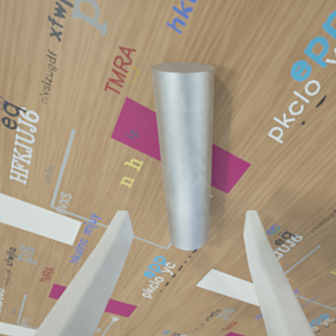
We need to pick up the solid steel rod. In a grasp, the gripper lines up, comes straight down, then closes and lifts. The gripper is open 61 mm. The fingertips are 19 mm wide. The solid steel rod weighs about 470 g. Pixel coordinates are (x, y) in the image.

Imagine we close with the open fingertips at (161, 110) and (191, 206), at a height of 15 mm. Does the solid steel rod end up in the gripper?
No
